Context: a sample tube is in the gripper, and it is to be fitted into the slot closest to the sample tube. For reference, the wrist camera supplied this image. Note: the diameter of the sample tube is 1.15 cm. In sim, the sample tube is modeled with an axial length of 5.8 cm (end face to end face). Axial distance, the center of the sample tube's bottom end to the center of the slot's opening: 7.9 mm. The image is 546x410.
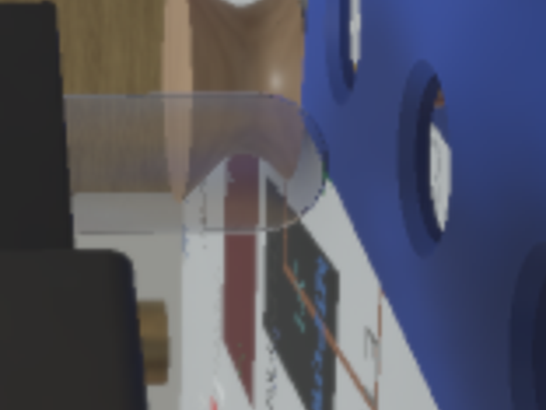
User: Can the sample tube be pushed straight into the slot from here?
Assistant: Yes. It's lined up and straight, so slide it straight in.
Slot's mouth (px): [422, 159]
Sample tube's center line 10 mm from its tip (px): [205, 163]
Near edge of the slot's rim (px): [445, 158]
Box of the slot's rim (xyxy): [400, 74, 445, 243]
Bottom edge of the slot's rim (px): [423, 243]
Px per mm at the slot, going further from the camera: 3.2
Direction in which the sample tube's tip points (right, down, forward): [1.00, -0.01, 0.01]
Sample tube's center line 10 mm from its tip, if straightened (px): [205, 163]
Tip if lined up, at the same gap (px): [326, 160]
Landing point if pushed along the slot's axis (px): [422, 159]
